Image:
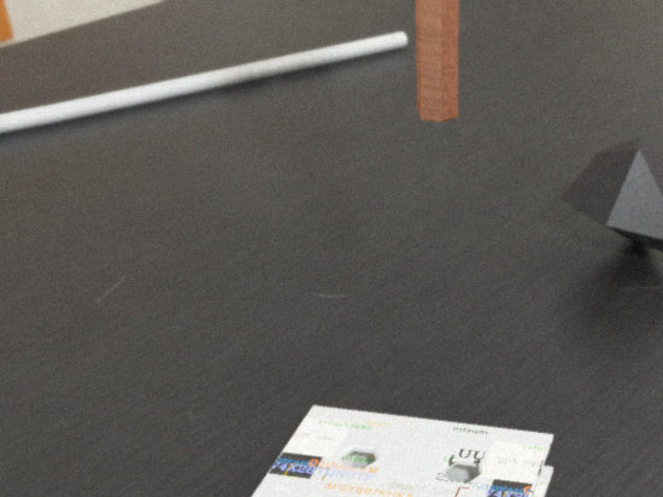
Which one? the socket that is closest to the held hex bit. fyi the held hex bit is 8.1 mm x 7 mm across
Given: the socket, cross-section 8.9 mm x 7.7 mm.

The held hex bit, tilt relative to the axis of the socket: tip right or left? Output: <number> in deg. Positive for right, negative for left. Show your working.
Tip at (437, 115)
20 mm back along its center line: (437, 7)
If it were straight, that would be at (431, 6)
The difference has a component of 5.3 px right
At about 5.58 px/mm, that's 5.3 / 5.58 = 0.9 mm
Its top leans asin(0.9 / 20) = 3° that way, so its tip points left
Answer: -3

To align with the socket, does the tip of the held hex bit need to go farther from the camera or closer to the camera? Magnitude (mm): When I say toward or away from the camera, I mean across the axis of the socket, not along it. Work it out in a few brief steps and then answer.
Tip at (437, 115), socket at (462, 469)
Gap along the axis ≈ 79.9 mm
Pushed straight in, it lands at (455, 457)
Its miss has a component of 12.1 px farther from the camera
Scale that way ≈ 2.57 px/mm
Offset = 12.1 / 2.57 = 4.7 mm
Answer: closer, 4.7 mm

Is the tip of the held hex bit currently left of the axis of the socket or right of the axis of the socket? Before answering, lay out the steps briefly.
Tip at (437, 115), socket at (462, 469)
Gap along the axis ≈ 79.9 mm
Pushed straight in, it lands at (455, 457)
Its miss has a component of 6.4 px left
Scale that way ≈ 4.4 px/mm
Offset = 6.4 / 4.4 = 1.5 mm
Answer: left

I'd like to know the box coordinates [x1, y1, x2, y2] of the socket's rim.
[443, 459, 480, 480]

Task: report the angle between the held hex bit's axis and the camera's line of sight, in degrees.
70 degrees
